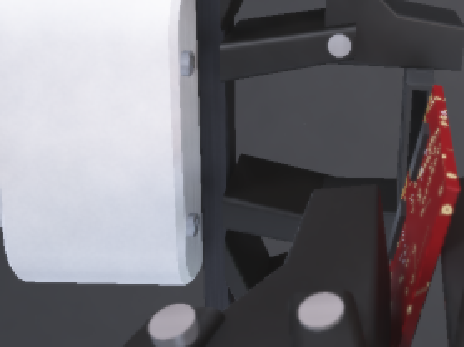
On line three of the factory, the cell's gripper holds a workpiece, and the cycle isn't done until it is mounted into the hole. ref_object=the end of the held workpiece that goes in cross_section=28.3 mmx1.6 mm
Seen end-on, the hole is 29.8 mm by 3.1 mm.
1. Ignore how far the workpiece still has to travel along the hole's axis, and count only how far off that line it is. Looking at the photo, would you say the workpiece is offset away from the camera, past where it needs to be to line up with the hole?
No
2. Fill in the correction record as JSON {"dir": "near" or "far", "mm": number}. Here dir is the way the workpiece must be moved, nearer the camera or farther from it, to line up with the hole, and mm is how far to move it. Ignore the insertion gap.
{"dir": "far", "mm": 5.0}
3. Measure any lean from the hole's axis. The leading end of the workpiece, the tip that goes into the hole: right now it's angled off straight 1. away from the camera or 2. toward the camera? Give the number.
1
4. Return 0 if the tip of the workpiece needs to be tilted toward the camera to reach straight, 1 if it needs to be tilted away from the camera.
0
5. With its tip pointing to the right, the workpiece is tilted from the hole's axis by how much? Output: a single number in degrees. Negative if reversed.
1
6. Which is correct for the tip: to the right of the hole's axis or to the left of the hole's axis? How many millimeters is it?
Right, 0.3 mm
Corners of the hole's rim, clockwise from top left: (412,89), (429,90), (418,230), (402,229)
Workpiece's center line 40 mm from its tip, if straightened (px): (424,292)
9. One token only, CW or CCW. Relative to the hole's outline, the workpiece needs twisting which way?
CCW
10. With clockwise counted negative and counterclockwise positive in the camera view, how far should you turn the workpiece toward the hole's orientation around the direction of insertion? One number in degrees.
+11°
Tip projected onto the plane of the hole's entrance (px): (415,138)
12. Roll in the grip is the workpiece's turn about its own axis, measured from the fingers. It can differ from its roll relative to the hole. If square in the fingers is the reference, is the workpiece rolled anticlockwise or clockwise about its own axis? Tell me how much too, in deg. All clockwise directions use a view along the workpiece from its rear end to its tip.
Clockwise, 20°
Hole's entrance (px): (415,162)
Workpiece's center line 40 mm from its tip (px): (419,278)
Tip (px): (416,158)
